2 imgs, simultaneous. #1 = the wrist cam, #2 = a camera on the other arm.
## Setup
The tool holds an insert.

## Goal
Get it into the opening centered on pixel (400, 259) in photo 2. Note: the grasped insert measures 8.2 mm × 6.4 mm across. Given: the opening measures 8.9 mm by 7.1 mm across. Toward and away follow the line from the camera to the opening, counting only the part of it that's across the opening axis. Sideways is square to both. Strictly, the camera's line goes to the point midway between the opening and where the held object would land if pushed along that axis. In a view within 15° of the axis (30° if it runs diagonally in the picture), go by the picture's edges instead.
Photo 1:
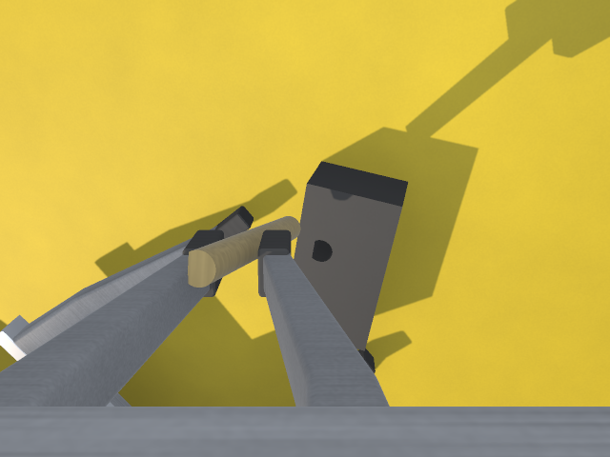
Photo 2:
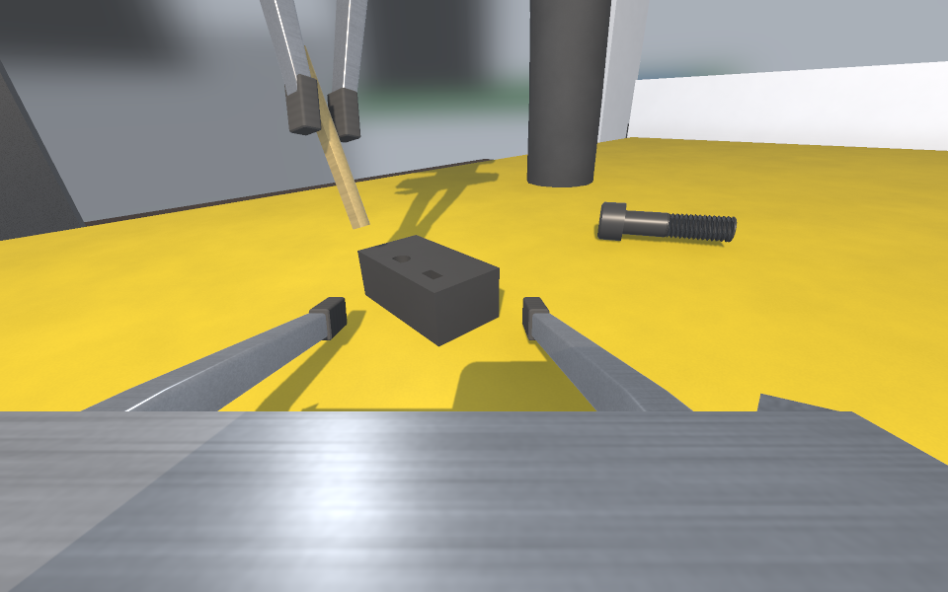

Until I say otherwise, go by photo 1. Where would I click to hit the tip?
(288, 228)
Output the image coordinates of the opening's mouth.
(320, 251)
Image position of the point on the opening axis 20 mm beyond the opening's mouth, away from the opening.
(307, 278)
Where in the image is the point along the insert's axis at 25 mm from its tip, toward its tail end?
(265, 238)
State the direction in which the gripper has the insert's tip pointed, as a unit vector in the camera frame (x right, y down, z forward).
[0.24, -0.12, 0.96]
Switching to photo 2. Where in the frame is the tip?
(361, 227)
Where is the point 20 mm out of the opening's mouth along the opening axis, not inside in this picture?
(395, 215)
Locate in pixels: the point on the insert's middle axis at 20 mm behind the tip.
(344, 181)
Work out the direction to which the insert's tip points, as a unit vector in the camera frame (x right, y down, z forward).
[0.28, 0.92, 0.27]
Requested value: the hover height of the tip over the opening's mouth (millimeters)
14.2 mm
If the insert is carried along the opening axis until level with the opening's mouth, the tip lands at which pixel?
(366, 257)
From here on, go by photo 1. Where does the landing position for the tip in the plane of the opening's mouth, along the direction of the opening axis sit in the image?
(299, 211)
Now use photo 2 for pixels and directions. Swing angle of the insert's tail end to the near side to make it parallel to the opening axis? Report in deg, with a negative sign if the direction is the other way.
14
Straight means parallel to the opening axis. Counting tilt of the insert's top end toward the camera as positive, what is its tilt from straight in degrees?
-14°
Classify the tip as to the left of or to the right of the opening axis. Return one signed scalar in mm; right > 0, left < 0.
-15.1
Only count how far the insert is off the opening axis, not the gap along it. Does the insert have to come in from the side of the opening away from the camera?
Yes
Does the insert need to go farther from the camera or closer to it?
Closer to the camera, by 7.6 mm.
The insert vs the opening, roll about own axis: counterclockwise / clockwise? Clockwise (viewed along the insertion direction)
counterclockwise
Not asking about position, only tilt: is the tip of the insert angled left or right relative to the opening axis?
right
